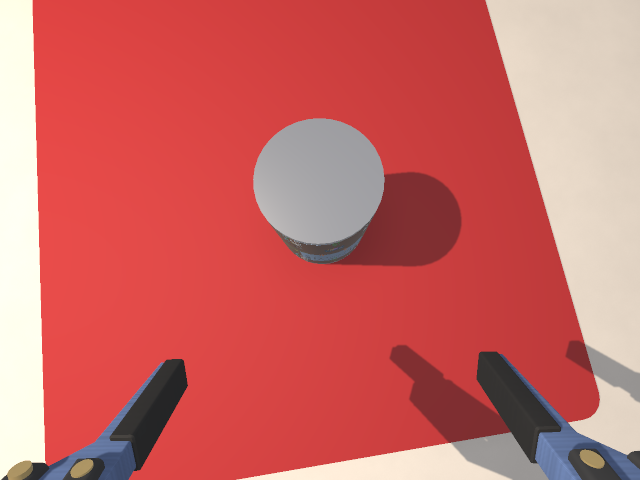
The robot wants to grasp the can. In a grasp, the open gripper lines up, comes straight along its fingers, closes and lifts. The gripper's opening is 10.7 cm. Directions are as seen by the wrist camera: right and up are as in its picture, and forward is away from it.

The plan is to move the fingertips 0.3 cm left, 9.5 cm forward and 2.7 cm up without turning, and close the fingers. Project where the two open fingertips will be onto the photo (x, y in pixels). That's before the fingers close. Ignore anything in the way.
[239, 275] and [405, 270]

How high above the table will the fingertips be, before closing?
7.3 cm

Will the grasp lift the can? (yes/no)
no

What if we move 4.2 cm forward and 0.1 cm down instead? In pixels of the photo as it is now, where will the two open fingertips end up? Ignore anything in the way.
[219, 342] and [437, 336]

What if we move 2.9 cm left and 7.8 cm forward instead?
[188, 322] and [368, 317]
